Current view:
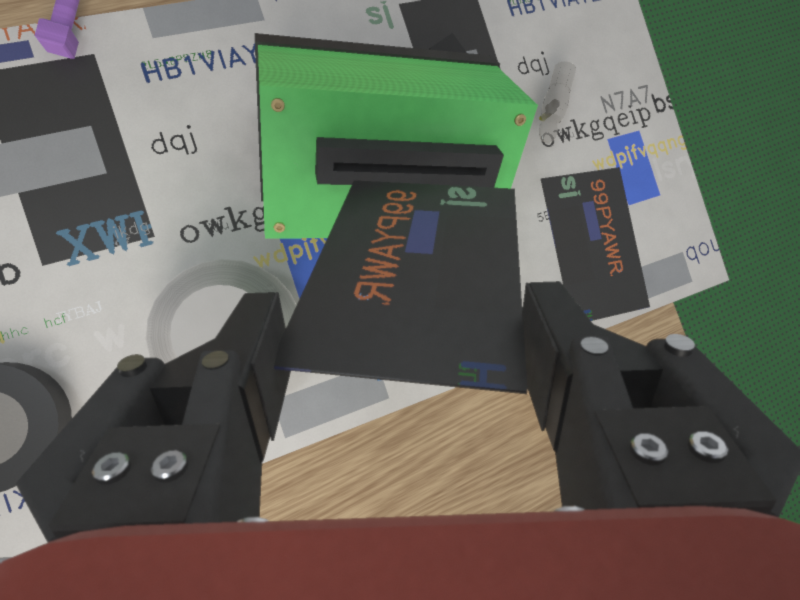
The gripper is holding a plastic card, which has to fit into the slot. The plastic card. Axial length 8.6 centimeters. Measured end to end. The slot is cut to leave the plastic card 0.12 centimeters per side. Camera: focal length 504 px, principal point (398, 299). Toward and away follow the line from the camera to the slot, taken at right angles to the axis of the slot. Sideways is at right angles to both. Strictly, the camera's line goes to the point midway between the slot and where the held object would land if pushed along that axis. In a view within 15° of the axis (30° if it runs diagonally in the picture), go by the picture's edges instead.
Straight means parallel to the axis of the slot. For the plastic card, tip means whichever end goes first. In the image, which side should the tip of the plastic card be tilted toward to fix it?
Left

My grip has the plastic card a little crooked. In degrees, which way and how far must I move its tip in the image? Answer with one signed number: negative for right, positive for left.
17°

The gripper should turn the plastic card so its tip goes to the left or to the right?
So the tip goes to the left.

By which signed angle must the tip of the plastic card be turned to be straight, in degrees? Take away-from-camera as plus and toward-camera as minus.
-11°

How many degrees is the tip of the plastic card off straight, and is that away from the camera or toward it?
11°, away from the camera

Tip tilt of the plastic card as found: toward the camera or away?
As found, the tip is tilted 11° away from the camera.

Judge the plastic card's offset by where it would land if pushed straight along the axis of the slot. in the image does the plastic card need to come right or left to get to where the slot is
left

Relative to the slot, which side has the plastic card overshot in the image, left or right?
Right

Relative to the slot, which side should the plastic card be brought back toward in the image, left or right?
Left

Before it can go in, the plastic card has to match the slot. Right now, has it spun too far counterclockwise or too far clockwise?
counterclockwise

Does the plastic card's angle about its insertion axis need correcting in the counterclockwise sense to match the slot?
No.

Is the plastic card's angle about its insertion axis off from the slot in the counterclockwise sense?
Yes.
